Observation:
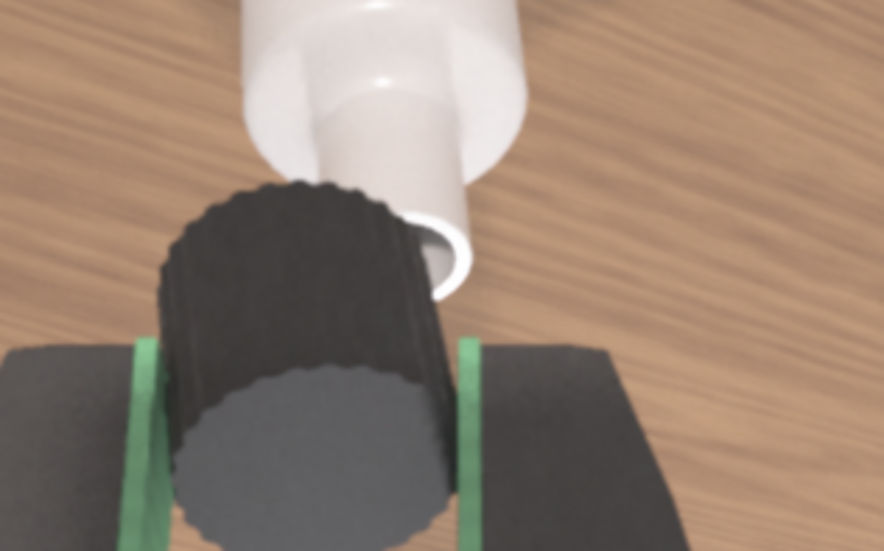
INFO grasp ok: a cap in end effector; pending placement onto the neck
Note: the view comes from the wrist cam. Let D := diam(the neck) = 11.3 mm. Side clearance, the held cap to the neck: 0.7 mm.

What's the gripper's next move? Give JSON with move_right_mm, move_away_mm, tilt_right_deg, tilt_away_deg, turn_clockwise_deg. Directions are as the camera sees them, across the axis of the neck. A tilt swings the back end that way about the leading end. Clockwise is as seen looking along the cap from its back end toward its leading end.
{"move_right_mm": 7.4, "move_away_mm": 8.2, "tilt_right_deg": -5, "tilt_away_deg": 8, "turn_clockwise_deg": 0}
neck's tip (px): (396, 262)
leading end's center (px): (293, 287)
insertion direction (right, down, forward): [-0.07, -0.82, 0.56]
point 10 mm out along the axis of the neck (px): (403, 368)
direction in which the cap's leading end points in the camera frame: [-0.15, -0.73, 0.67]
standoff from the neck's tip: 9 mm
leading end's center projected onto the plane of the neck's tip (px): (290, 191)
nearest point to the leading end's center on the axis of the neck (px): (402, 356)
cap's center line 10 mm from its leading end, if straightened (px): (297, 404)
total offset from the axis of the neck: 11 mm
